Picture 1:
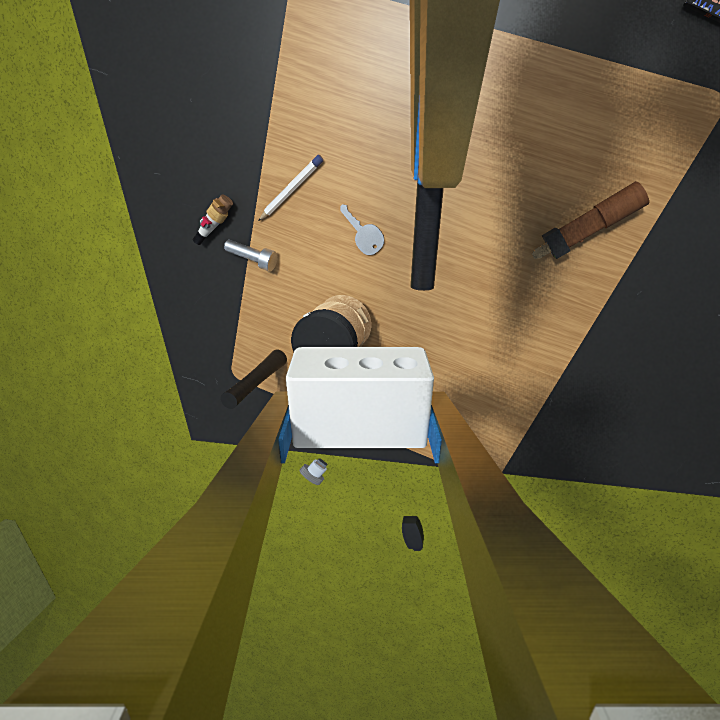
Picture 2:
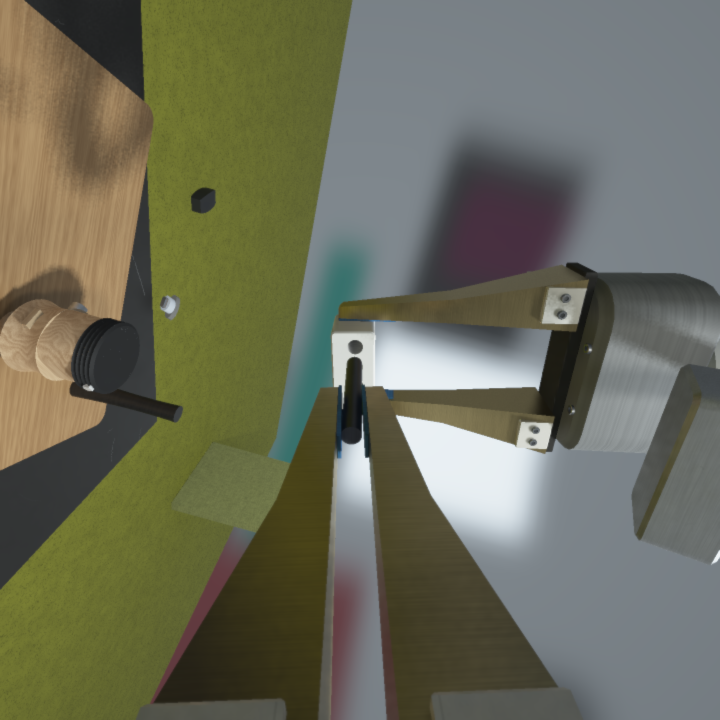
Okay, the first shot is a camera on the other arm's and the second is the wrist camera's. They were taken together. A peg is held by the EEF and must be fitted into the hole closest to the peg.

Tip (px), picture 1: [422, 286]
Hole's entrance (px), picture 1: [405, 363]
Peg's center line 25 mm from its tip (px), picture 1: [429, 193]
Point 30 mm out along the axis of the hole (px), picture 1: [411, 270]
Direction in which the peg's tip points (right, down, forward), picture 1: [0.00, 0.87, 0.49]
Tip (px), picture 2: [354, 363]
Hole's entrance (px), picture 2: [355, 347]
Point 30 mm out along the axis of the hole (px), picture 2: [352, 375]
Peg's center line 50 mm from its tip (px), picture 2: [351, 433]
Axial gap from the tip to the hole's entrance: 25.5 mm
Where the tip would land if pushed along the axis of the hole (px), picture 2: [356, 340]
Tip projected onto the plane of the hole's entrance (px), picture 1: [416, 363]
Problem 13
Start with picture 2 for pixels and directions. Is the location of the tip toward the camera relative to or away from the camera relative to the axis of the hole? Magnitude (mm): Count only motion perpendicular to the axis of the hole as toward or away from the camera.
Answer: Toward, 3.4 mm
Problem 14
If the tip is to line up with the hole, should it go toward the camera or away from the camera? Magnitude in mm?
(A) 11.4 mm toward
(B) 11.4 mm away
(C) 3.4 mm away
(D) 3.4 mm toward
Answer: C
